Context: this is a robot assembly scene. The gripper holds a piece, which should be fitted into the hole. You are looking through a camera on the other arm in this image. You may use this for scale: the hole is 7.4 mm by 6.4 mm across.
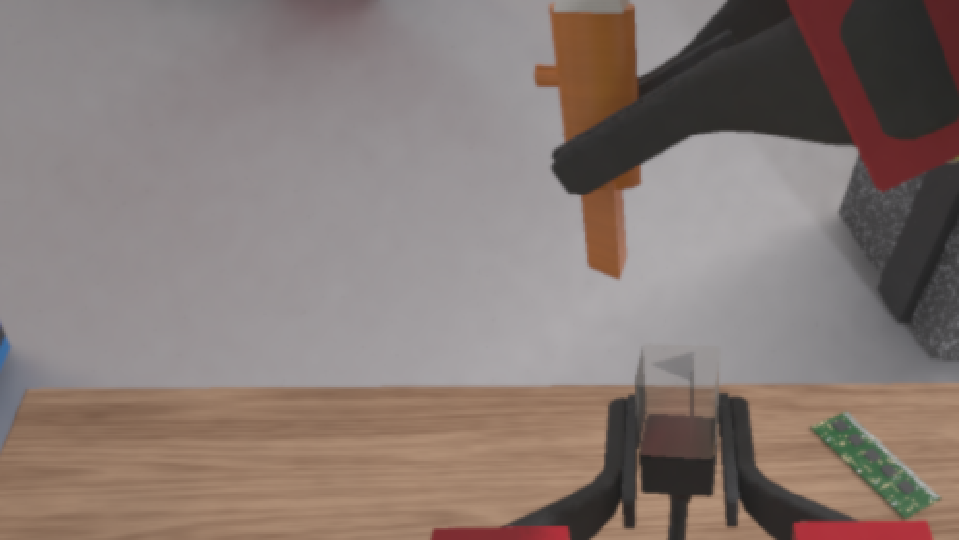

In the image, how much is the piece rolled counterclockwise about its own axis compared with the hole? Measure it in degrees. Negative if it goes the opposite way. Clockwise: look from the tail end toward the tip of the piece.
-0.9

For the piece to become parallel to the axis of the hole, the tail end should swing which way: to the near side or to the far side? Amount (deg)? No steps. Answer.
0.0 degrees

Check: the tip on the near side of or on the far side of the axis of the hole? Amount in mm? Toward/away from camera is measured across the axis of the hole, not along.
far side, 1.8 mm

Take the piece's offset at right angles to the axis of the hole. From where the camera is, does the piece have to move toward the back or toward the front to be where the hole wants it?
front

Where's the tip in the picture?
(611, 269)

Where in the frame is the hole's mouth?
(678, 365)

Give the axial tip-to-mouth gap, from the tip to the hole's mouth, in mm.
16.5 mm

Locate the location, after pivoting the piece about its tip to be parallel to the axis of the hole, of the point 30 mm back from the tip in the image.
(595, 51)

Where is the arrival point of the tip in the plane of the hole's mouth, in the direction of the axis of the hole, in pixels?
(618, 360)
